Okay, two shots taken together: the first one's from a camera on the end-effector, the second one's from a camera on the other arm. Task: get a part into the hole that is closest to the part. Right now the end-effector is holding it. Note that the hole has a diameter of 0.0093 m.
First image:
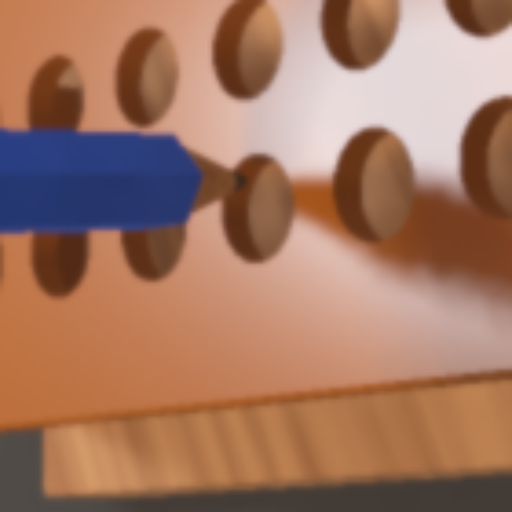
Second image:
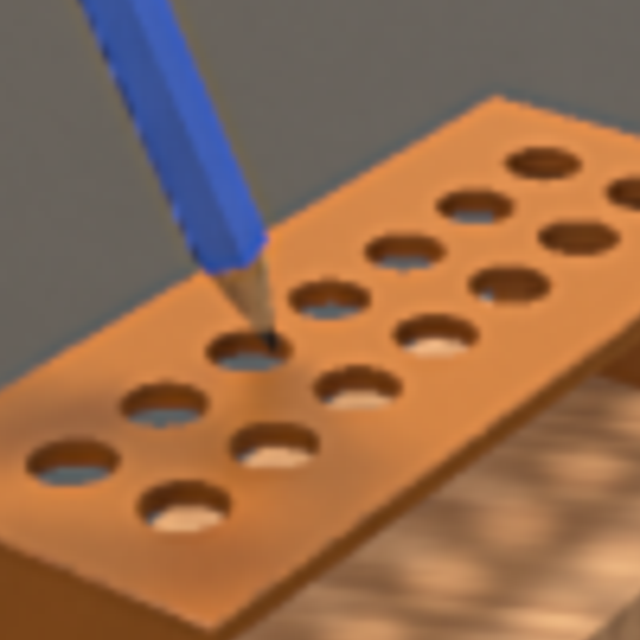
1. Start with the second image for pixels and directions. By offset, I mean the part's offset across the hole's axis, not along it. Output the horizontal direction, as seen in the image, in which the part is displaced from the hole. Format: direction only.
right

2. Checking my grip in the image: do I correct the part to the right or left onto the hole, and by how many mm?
Left, 3 mm

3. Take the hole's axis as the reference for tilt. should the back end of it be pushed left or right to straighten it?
right

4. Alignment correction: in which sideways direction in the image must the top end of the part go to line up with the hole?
Right

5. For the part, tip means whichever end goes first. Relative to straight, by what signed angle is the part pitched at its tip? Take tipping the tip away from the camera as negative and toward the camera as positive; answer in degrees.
-9.5°

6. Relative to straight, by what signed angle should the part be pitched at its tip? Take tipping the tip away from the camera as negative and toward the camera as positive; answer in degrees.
+9.5°

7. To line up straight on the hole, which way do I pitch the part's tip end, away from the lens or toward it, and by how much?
Toward the lens, 9.5°
